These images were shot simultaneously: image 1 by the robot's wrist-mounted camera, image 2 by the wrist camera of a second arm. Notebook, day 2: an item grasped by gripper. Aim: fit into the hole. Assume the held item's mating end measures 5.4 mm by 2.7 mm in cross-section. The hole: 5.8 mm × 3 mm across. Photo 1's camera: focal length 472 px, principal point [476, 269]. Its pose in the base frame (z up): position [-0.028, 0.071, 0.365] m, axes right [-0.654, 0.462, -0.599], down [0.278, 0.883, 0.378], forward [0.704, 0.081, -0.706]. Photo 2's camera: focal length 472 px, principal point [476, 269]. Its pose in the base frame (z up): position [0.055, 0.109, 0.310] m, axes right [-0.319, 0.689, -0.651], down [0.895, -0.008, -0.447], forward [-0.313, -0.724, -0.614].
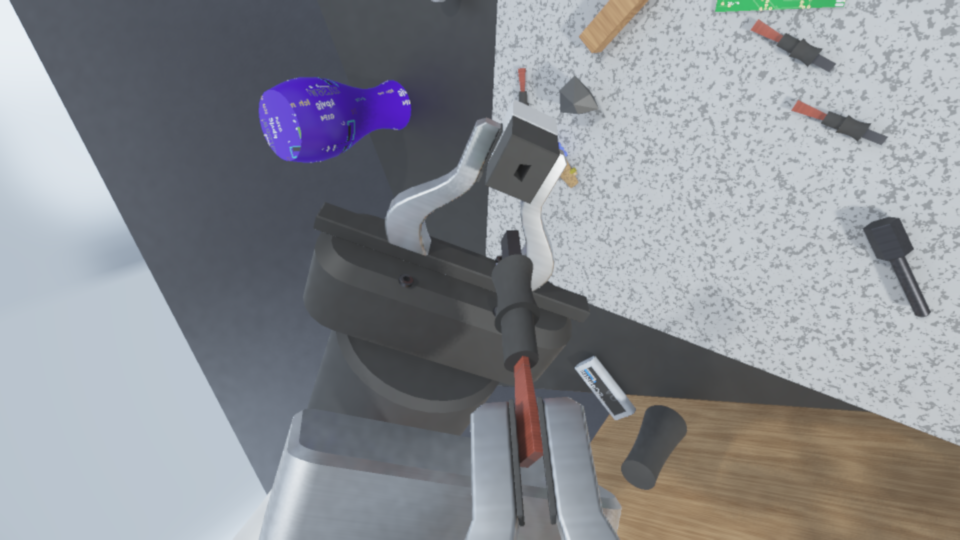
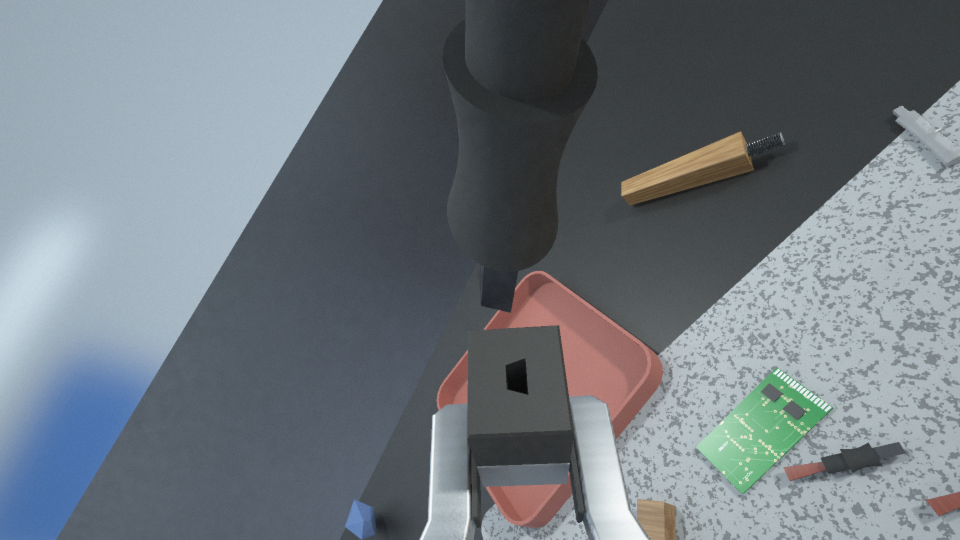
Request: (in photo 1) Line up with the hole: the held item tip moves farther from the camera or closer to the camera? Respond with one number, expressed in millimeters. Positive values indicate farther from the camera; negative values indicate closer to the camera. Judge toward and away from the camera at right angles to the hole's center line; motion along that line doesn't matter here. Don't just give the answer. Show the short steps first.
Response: Photo 1: tip at [508, 236], hole at [521, 171]
Photo 2: tip at [493, 290], hole at [516, 376]
Let g be the gap along the axis, d the offset away from photo 1's camera, and s the offset to the right in photo 1
s ≈ -2.8 mm
In photo 1 it looks 14.7 mm out along the axis: 0.49 g + 0.87 d + 0.02 s = 14.7
In photo 2 it looks 8.3 mm out along the axis: 0.45 g - 0.81 d + 0.37 s = 8.3
Solving: g = 25.5 mm, d = 2.6 mm
So: -2.6
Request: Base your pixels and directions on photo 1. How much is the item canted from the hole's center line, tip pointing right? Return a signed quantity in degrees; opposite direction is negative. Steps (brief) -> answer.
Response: Tip at [508, 236]
50 mm back along its center line: [530, 451]
If it were straight, that would be at [501, 434]
The difference has a component of 29.7 px right
At about 6.36 px/mm, that's 29.7 / 6.36 = 4.7 mm
Its tail end leans asin(4.7 / 50) = 5° that way, so its tip points left
So: -5
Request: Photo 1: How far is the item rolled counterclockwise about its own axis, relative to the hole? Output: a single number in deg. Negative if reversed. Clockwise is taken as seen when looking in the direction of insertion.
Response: 3
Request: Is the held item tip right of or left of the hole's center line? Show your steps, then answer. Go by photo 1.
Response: Tip at [508, 236], hole at [521, 171]
Gap along the axis ≈ 25.4 mm
Pushed straight in, it lands at [511, 180]
Its miss has a component of 10.4 px left
Scale that way ≈ 3.7 px/mm
Offset = 10.4 / 3.7 = 2.8 mm
So: left
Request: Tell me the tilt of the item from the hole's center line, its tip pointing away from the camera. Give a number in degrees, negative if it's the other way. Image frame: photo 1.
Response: -7
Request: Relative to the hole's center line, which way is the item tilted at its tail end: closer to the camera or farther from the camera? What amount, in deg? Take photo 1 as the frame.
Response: 7 degrees farther
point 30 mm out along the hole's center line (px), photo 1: [521, 240]
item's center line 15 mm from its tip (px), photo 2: [506, 174]
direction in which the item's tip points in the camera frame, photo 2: [-0.03, 0.58, 0.81]
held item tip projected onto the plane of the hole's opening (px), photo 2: [507, 400]
